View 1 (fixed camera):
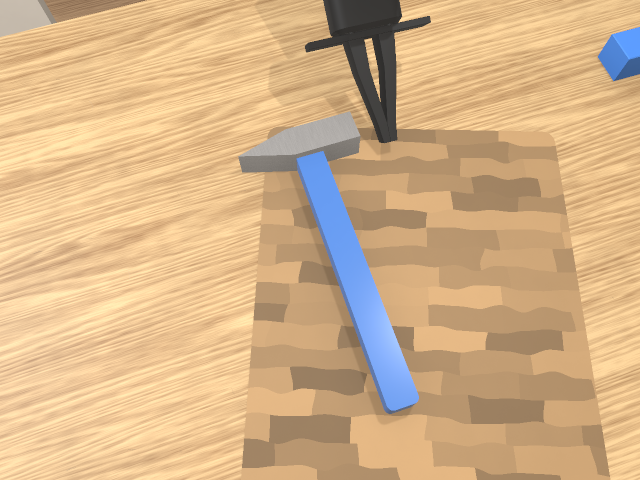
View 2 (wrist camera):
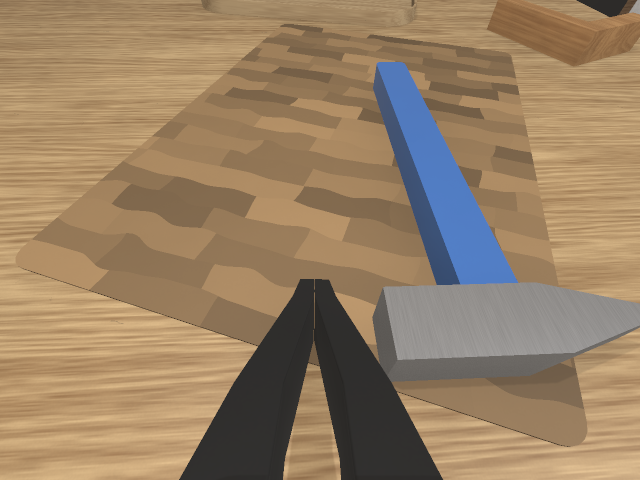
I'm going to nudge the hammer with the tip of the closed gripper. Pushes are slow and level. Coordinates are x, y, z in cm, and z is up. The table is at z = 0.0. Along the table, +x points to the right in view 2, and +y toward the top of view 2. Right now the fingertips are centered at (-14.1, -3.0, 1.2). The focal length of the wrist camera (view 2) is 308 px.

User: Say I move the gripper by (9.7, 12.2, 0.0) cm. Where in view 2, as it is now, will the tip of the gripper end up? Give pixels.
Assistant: (457, 141)

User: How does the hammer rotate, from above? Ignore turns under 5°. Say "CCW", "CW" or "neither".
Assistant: CW

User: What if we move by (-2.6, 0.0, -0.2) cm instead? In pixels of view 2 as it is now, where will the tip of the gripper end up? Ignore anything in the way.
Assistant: (254, 301)

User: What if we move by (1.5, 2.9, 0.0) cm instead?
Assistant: (346, 247)
